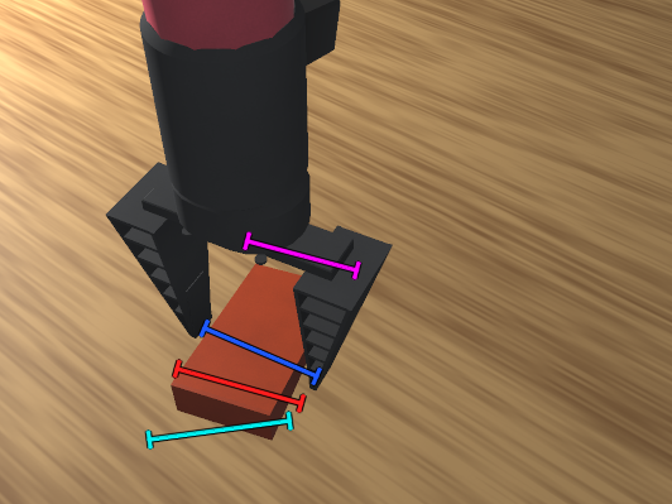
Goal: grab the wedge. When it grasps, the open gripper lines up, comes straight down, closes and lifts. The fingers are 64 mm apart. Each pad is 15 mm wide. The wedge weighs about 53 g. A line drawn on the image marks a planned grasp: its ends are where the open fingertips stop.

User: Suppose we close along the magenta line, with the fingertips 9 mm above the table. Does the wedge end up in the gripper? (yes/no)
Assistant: no
